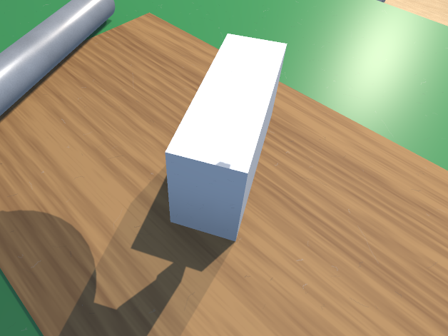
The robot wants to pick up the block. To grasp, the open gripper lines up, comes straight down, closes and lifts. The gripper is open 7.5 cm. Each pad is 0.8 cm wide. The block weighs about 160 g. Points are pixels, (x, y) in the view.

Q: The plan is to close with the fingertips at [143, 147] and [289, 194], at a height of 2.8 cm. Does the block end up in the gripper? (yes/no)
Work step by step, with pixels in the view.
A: Way in: clear.
The fingers overlap it by 2.6 cm from their tips.
Width at the pads: 3.4 cm
Once gripped, the pads press on it head-on.
Weight: about 160 g
Center of mass: [231, 128], 3.2 cm horizontally from the middle of where it's gripped
The pads can hold that.
Answer: yes
